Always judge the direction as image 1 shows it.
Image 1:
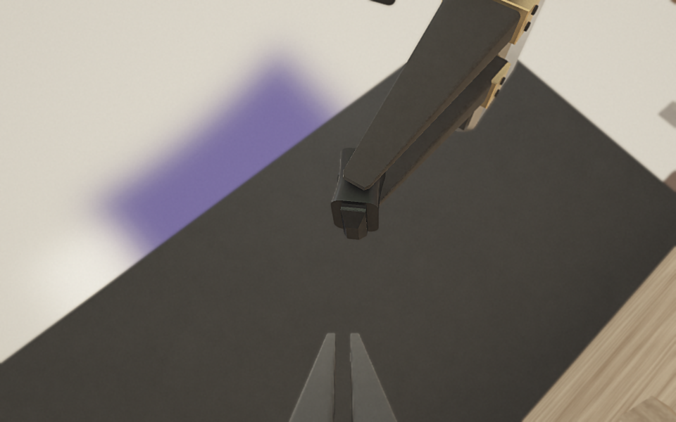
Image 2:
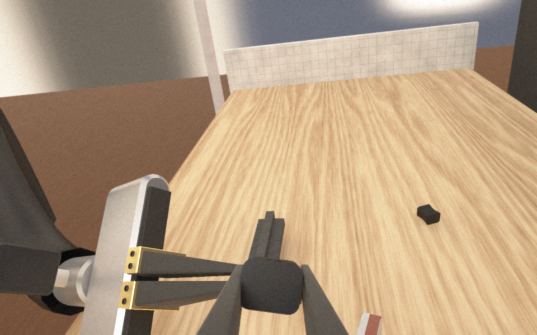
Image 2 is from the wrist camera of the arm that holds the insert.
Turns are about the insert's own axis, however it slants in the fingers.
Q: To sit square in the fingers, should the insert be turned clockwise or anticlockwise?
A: Clockwise

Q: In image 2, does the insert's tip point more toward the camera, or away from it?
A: Away
